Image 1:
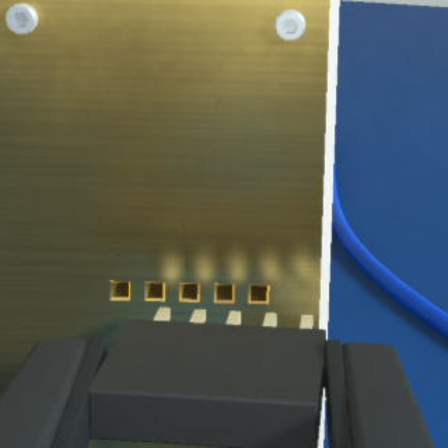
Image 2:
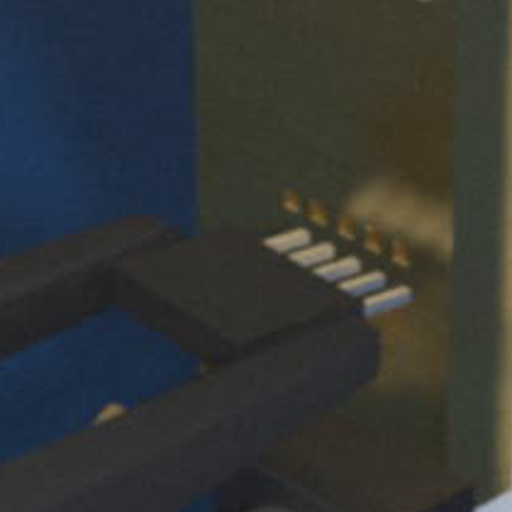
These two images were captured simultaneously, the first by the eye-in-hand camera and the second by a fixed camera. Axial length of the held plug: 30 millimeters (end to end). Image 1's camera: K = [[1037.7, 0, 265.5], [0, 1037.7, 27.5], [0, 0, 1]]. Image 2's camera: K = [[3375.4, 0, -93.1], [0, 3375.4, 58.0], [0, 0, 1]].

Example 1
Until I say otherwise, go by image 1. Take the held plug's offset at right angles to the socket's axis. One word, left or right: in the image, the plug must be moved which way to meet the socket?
left
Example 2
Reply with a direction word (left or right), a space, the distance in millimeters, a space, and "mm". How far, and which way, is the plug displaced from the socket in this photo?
right 7.1 mm
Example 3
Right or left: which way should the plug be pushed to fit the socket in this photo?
It should be pushed to the left.
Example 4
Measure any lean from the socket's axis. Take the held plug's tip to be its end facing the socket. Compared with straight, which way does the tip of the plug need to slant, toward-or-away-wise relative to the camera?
Toward the camera
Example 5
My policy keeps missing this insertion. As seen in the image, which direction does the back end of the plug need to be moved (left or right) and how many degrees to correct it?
Right, 5 degrees
